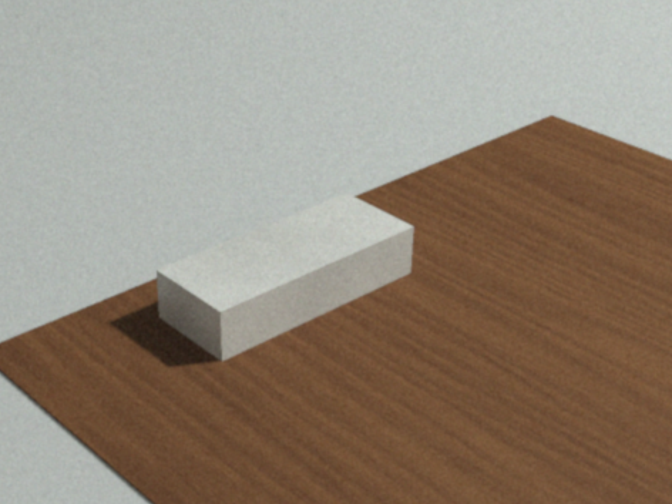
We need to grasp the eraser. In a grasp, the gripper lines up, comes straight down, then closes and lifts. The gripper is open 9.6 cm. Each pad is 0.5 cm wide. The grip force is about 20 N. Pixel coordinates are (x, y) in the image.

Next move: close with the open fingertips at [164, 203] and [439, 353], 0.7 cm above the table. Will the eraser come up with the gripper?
Yes.
